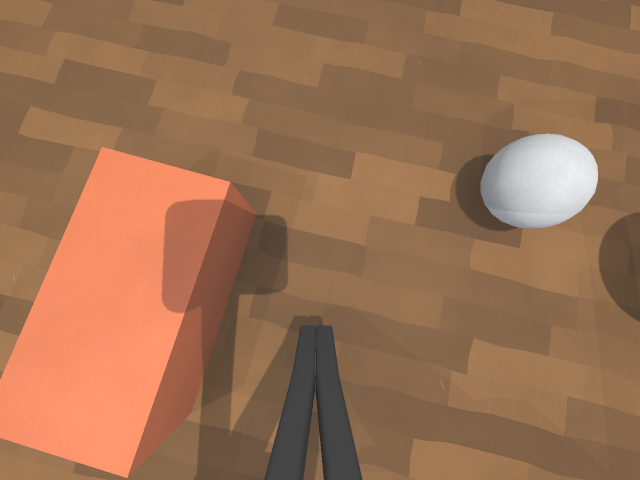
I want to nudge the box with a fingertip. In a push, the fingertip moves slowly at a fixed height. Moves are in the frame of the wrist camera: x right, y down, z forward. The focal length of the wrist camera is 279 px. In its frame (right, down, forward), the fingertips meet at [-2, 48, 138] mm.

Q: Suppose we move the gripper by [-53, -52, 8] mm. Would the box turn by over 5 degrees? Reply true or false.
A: true
